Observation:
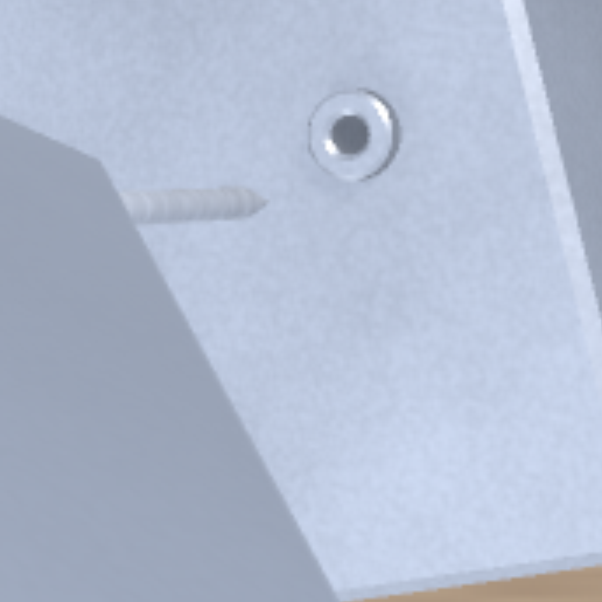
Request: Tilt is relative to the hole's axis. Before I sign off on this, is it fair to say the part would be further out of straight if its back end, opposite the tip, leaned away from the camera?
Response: Yes
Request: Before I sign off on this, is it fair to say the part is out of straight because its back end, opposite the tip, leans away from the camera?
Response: Yes
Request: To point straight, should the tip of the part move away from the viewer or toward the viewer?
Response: away
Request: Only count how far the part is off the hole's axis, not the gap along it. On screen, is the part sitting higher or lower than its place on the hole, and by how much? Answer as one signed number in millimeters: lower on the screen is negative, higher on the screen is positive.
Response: -4.9 mm
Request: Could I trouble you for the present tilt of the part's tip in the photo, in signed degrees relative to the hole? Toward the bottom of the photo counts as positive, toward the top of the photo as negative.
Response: +1.6°
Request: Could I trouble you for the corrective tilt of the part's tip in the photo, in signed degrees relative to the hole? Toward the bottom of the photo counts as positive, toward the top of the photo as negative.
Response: -1.6°
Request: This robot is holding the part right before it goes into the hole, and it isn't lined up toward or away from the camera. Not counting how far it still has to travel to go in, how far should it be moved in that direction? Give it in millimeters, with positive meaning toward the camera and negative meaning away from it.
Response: +2.9 mm
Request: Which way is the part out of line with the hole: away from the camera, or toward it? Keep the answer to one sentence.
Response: It is out of line away from the camera.
